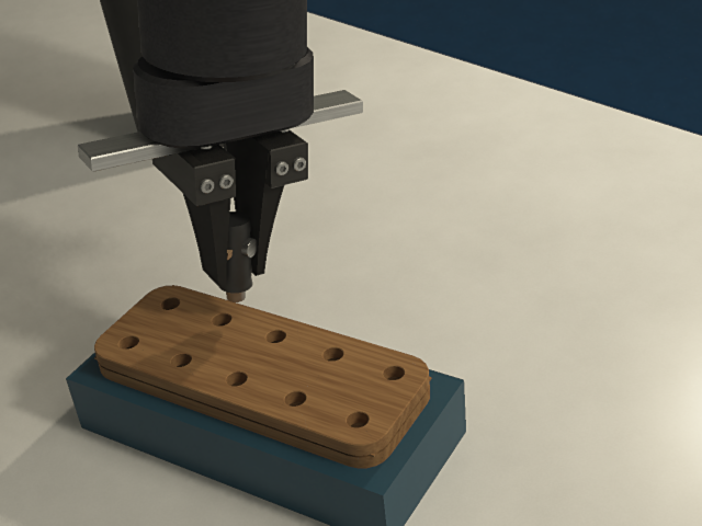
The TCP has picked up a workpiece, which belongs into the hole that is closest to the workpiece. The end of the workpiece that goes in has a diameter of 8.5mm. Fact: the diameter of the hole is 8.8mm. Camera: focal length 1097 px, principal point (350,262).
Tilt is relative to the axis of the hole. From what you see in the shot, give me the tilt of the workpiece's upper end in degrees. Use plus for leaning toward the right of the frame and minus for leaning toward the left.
7°

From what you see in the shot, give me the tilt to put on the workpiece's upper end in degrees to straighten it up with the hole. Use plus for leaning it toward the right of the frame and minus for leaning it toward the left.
-7°

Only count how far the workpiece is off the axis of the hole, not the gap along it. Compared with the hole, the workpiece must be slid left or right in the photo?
Left

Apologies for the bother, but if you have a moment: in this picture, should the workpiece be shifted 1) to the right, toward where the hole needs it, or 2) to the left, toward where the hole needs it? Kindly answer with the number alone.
2

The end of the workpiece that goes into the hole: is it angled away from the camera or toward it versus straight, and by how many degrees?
Toward the camera, 4°

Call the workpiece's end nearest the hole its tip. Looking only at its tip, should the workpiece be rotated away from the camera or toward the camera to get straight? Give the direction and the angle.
Away from the camera, 4°
